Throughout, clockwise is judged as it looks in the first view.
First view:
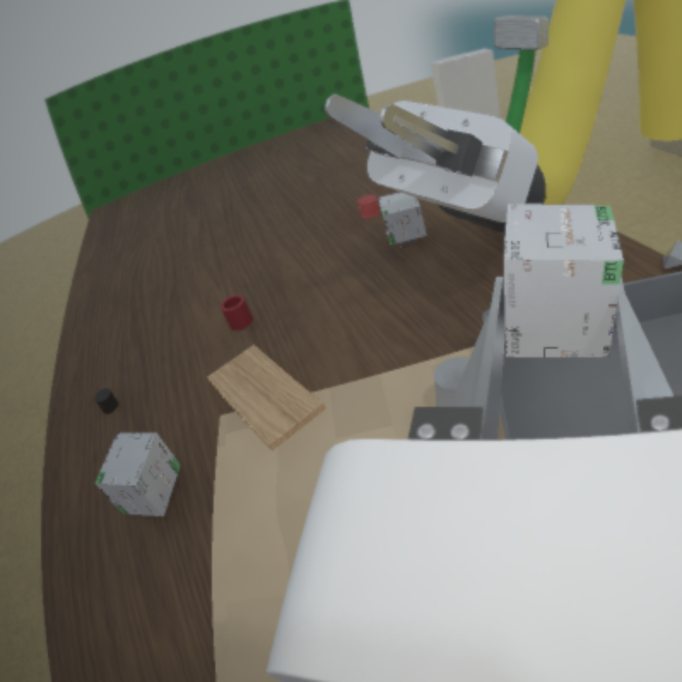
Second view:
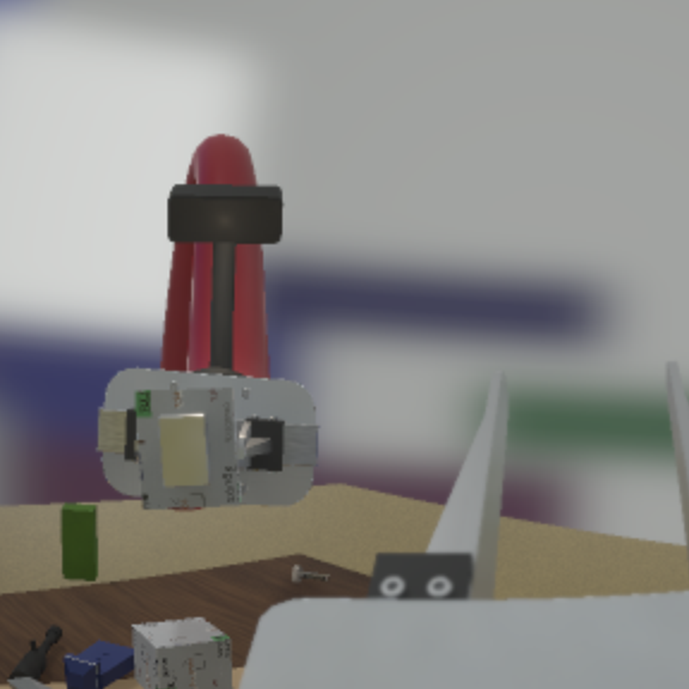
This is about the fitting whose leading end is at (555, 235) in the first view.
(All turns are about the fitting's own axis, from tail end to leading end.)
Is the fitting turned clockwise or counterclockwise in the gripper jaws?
Clockwise
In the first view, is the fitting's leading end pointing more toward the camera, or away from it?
Away
